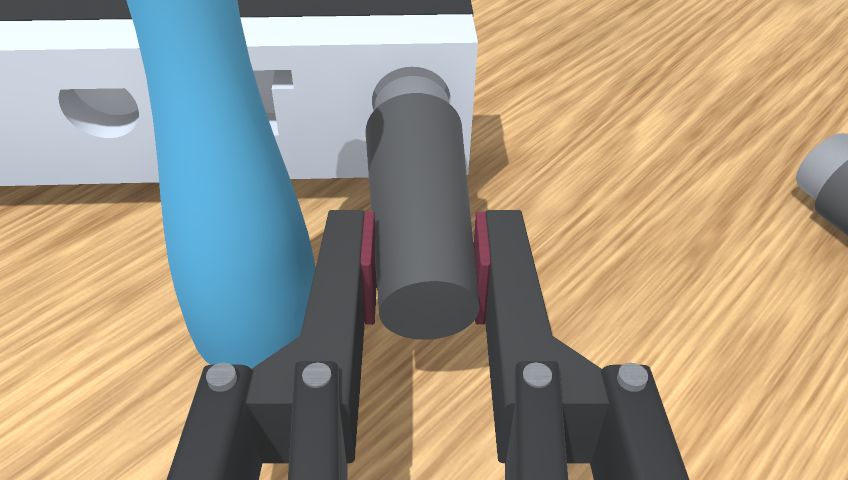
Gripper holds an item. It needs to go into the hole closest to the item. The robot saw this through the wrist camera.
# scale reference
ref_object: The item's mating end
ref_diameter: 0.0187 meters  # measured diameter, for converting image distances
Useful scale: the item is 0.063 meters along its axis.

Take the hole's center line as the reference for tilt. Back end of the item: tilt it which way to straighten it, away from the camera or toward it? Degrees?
Toward the camera, 5°

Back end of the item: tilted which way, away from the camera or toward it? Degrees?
Away from the camera, 5°
